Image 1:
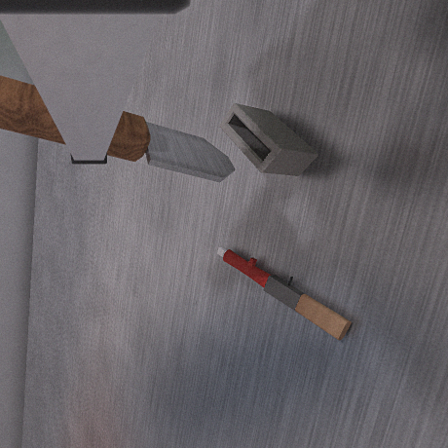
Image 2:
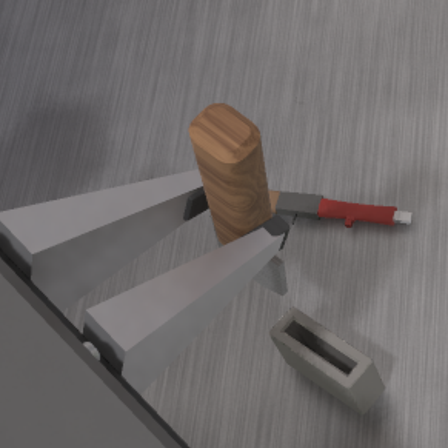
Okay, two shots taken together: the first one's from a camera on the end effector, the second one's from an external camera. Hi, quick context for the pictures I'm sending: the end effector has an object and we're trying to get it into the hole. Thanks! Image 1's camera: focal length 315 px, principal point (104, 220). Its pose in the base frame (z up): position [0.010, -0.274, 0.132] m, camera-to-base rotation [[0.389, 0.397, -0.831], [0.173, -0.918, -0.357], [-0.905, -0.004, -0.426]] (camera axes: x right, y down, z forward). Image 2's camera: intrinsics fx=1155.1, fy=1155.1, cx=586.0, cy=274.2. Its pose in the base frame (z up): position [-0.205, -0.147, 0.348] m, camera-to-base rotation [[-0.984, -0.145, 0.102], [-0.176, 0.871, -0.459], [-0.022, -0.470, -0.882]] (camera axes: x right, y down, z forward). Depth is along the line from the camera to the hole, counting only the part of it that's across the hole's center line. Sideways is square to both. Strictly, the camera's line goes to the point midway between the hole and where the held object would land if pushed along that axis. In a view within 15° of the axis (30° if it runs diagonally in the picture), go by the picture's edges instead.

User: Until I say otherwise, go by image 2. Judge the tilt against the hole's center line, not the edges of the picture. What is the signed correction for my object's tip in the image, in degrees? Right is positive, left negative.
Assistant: 6.3°

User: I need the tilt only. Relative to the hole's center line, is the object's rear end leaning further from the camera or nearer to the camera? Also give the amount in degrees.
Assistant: 13.3° nearer

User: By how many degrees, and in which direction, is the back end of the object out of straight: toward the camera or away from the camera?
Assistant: 13.3°, toward the camera

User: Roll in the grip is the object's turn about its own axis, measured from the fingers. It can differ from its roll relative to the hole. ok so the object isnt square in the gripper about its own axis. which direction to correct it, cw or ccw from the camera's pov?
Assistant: cw

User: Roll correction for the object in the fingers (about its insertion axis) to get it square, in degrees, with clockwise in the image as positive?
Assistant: 8.5°

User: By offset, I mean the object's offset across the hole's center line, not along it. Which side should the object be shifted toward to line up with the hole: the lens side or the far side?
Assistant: the lens side

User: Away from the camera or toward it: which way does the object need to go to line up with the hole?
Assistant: toward
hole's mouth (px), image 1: (246, 136)
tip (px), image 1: (230, 164)
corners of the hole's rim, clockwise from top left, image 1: (233, 113), (269, 150), (261, 160), (226, 123)
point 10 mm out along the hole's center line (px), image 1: (228, 133)
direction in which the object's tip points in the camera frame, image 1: [0.95, 0.18, 0.25]
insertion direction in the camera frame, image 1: [0.90, 0.00, 0.43]
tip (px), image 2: (255, 278)
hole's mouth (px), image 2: (319, 346)
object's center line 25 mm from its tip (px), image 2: (249, 248)
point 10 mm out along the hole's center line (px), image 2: (312, 332)
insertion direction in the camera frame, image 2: [0.02, 0.47, 0.88]
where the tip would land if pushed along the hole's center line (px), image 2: (274, 311)
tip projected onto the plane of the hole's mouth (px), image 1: (273, 168)
